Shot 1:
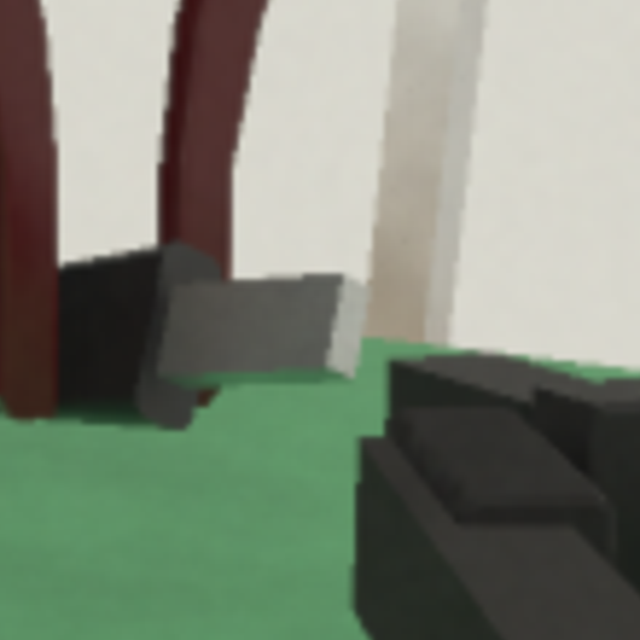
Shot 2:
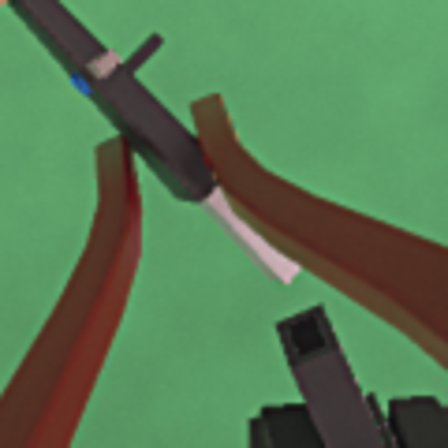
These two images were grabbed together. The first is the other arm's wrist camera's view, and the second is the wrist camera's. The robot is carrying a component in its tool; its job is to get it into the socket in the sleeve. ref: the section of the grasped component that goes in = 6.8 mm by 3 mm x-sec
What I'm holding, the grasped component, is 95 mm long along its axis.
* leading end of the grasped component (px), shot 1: [349, 326]
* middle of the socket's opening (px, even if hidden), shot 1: [436, 444]
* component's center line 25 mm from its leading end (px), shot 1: [96, 341]
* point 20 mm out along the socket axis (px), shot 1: [282, 389]
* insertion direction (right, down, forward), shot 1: [0.38, 0.21, -0.90]
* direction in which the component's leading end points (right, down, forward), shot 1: [0.65, 0.01, -0.76]
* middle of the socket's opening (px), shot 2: [306, 335]
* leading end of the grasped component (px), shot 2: [285, 273]
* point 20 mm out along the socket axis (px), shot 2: [250, 215]
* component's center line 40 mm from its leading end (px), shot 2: [81, 55]
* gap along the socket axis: 13.2 mm
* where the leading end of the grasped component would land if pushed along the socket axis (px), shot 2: [322, 354]
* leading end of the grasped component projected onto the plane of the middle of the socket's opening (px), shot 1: [455, 357]
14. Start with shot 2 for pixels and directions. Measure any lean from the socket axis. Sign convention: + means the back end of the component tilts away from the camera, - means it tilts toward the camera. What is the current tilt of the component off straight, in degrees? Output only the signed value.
+11
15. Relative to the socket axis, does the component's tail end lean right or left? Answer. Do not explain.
left
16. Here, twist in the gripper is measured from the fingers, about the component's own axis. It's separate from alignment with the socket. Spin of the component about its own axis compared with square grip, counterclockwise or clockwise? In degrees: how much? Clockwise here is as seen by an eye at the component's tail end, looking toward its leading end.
counterclockwise, 20 degrees
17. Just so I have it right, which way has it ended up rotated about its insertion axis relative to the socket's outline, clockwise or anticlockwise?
Anticlockwise
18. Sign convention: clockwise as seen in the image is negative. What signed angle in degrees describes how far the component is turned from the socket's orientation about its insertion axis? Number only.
22
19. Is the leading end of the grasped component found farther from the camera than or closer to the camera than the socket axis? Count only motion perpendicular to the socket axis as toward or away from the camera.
closer
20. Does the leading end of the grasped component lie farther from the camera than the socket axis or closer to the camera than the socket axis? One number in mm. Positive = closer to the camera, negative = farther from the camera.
5.5
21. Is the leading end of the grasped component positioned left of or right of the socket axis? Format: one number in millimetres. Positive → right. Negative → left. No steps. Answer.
0.9
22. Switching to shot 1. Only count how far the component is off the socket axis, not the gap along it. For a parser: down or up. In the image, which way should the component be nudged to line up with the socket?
down
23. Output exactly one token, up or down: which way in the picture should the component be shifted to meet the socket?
down
